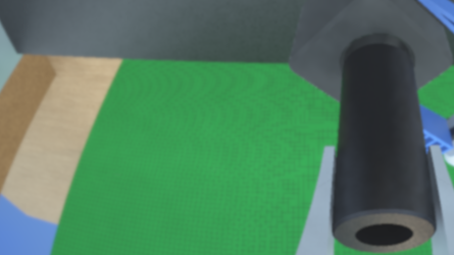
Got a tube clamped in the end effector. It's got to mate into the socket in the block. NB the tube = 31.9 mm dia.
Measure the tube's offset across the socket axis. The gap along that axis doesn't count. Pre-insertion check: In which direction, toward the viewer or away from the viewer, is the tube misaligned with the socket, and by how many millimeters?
Toward the viewer, 5 mm
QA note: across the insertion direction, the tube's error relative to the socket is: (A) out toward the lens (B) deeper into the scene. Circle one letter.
A
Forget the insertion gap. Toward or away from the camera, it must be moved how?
Away from the camera
